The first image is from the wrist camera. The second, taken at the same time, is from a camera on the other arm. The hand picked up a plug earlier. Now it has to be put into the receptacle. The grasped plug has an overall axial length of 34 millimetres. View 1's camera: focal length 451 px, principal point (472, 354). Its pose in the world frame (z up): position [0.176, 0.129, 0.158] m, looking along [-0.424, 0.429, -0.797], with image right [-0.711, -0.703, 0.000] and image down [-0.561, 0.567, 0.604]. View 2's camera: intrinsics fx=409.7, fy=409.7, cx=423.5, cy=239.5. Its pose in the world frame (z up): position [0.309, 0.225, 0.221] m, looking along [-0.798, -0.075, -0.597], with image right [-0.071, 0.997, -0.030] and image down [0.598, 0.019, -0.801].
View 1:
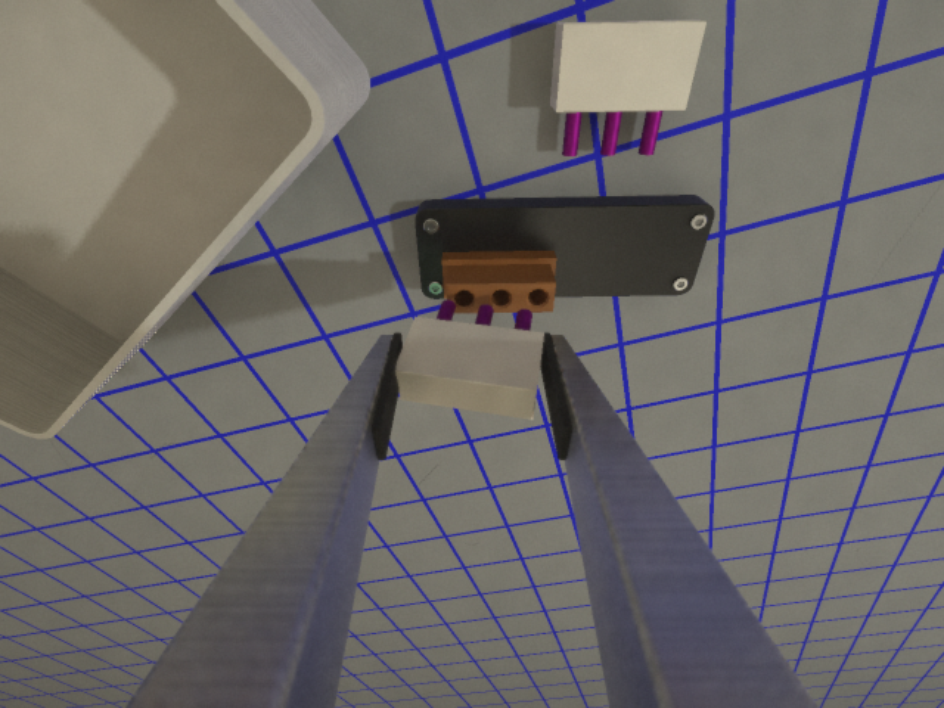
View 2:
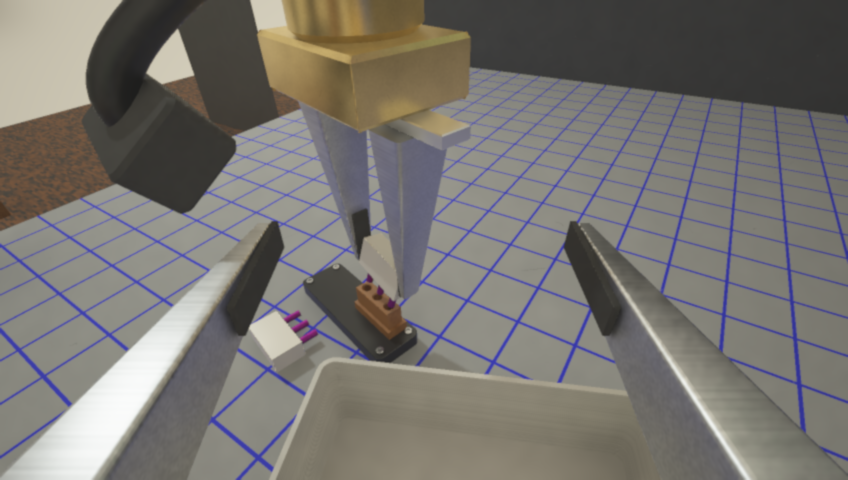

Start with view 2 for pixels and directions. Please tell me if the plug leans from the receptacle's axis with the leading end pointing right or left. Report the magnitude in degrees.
Left, 15 deg
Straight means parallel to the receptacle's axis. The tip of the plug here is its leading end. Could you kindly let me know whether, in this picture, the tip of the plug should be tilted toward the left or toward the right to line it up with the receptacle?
The tip should be tilted toward the right.
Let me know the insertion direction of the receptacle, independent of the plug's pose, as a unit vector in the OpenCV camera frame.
[0.03, 0.80, 0.60]
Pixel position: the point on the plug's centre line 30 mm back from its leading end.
(389, 257)
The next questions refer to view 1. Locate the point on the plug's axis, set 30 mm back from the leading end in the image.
(467, 385)
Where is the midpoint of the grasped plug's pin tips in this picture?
(486, 309)
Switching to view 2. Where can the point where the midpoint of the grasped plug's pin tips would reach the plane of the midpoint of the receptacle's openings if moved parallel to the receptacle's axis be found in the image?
(381, 300)
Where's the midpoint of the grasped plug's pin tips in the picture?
(380, 292)
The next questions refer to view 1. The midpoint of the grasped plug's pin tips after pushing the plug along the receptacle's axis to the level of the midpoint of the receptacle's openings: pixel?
(485, 297)
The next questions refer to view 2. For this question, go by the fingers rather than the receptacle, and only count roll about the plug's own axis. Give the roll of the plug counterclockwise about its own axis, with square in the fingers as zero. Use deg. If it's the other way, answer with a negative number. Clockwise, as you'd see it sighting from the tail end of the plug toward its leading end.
1
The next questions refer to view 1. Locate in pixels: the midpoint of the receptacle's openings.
(500, 299)
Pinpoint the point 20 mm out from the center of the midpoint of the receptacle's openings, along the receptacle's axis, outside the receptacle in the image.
(504, 334)
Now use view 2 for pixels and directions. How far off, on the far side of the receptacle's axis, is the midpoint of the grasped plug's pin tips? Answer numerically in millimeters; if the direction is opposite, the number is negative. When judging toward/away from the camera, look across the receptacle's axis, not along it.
-4.6
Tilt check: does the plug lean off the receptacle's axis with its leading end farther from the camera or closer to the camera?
Farther
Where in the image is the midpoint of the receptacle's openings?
(377, 296)
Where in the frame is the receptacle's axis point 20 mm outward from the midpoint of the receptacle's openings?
(374, 273)
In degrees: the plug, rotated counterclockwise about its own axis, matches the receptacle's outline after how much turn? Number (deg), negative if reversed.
1
